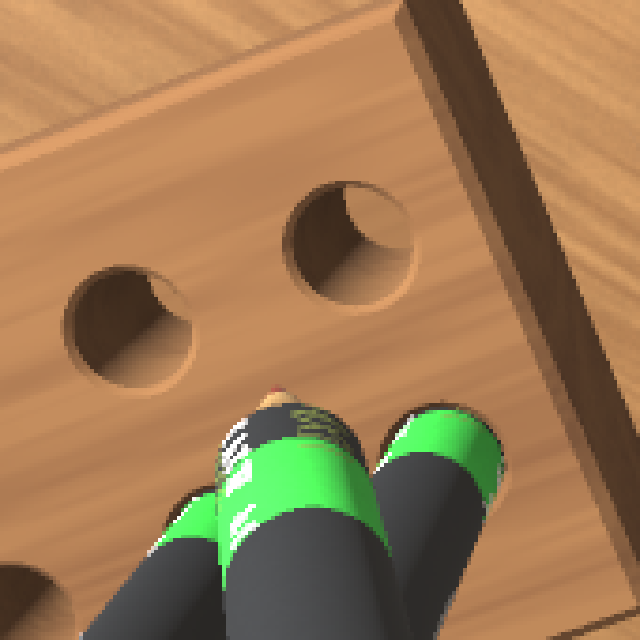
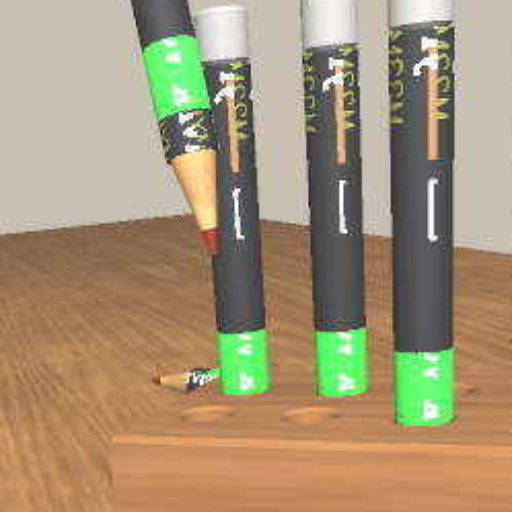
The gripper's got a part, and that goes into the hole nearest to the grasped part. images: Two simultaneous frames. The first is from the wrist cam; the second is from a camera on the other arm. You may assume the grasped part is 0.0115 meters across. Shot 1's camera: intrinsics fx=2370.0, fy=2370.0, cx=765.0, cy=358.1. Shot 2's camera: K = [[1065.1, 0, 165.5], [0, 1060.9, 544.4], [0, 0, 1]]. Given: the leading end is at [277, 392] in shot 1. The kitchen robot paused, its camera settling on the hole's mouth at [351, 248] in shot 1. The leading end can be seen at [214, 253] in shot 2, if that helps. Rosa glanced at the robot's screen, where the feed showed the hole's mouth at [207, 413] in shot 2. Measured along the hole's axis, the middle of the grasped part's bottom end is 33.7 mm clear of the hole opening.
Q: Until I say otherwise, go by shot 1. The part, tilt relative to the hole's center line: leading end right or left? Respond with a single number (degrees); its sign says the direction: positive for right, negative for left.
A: -14.7

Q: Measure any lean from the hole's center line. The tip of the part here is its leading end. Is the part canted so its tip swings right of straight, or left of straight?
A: Left

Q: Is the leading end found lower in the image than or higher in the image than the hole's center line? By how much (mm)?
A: Lower, 5.6 mm

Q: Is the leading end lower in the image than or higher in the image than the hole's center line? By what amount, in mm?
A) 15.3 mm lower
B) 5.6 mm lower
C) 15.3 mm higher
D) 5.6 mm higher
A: B

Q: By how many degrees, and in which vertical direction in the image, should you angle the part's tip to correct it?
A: 3.4° down

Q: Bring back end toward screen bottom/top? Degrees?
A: Toward screen top, 3.4°
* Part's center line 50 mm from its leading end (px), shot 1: [317, 626]
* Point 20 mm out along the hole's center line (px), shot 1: [311, 292]
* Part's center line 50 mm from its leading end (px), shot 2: [161, 13]
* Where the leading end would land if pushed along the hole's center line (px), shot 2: [225, 407]
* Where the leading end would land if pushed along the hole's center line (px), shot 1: [349, 304]

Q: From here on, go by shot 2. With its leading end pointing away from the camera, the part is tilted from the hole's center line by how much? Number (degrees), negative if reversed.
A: -12.8
